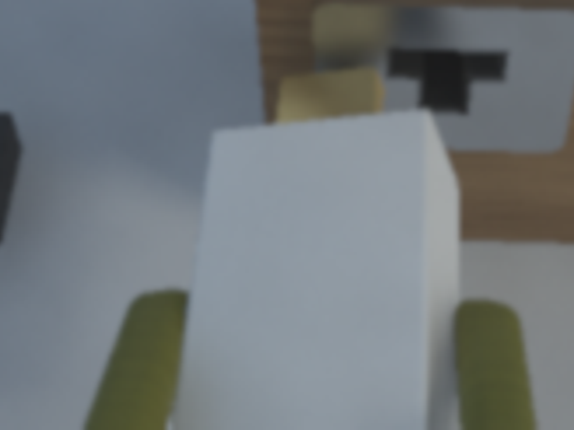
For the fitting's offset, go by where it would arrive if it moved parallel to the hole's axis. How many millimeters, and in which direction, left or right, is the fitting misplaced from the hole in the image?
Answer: 9.8 mm, left
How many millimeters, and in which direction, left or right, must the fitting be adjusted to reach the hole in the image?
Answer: 9.8 mm, right
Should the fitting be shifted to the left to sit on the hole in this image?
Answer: No
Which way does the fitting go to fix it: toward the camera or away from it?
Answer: Toward the camera, 0.9 mm.
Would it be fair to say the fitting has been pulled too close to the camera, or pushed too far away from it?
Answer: pushed
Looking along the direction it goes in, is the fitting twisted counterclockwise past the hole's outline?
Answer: Yes.
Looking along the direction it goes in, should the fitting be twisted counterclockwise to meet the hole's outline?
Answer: No.
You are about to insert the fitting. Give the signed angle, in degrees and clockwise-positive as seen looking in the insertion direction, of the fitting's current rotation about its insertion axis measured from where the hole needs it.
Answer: -14.0°
